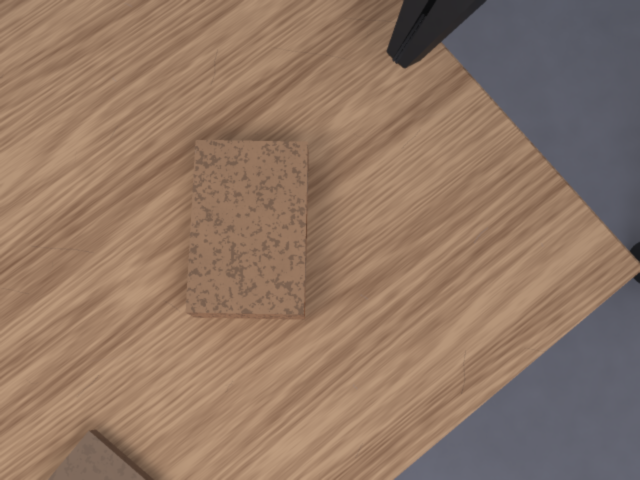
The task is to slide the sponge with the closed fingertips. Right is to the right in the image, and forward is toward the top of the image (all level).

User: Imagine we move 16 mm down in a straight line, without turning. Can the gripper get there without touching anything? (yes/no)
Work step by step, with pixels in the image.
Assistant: Path of the gripper's tip: [402, 58] to [398, 71]
Height above the table: 41 mm to 25 mm
Nothing is in the way.
Answer: yes
